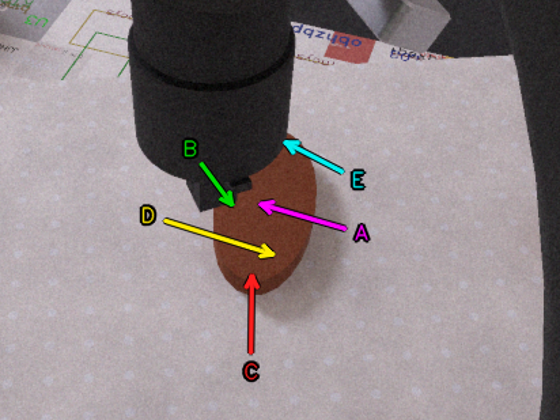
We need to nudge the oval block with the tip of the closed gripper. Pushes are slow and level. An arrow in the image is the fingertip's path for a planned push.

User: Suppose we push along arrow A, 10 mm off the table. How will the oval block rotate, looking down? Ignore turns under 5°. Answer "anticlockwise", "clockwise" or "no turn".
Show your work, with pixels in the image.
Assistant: The push goes from [344, 228] to [261, 204].
In the image, it goes mostly left.
The center of mass is at [265, 207].
The push's line passes through the center of mass.
Pushing left, through the center of mass, slides it with almost no turn.
Answer: no turn
